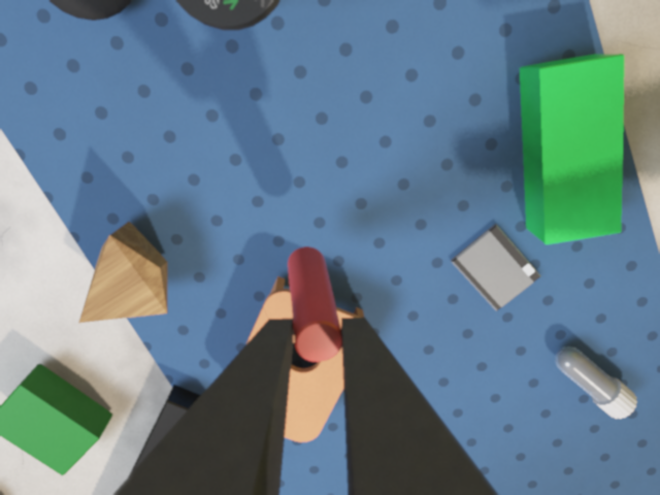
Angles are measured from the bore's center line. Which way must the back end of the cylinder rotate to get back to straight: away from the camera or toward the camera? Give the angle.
Toward the camera, 4.3°
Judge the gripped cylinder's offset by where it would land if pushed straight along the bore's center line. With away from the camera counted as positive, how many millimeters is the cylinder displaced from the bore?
-41.1 mm
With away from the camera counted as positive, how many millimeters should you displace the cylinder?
41.1 mm
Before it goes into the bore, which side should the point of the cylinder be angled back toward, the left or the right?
It should be angled back toward the right.
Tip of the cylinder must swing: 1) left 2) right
2
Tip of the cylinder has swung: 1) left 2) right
1
